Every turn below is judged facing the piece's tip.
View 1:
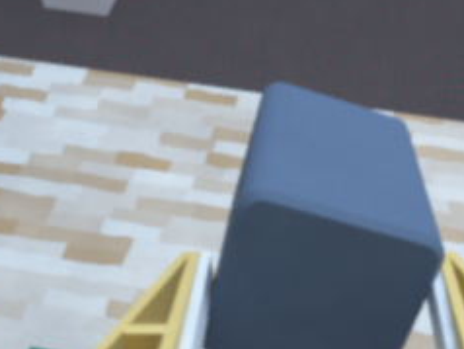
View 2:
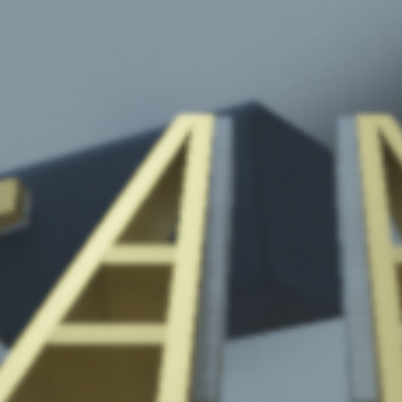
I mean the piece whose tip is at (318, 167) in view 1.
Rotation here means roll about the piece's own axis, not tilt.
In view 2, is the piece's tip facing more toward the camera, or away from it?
Toward

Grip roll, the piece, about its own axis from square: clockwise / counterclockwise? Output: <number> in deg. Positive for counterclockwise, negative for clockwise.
17

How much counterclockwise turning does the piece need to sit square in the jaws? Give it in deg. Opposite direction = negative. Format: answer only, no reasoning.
-17
